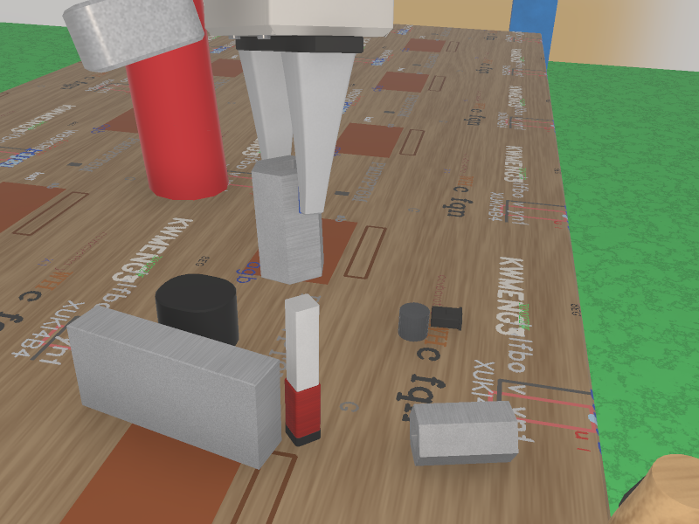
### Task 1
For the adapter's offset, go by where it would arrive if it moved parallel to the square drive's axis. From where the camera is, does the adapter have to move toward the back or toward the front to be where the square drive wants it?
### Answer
back

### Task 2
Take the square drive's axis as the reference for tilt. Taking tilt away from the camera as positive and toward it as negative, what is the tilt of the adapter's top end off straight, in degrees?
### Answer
+4.2°

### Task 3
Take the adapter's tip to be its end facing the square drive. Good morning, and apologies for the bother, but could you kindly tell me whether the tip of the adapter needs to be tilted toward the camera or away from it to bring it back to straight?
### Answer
Away

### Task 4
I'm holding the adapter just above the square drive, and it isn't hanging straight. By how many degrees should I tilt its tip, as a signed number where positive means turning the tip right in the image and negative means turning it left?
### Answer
-3.1°

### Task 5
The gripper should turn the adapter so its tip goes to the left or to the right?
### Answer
So the tip goes to the left.

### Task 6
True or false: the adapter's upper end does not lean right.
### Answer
true

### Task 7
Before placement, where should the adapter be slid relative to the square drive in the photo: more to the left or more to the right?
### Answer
It should be slid more to the right.

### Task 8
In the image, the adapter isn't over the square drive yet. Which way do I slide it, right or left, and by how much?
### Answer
Right, 4 mm

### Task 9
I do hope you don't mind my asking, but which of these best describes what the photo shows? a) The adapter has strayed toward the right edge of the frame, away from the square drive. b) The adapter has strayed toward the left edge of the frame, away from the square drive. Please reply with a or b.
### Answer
b
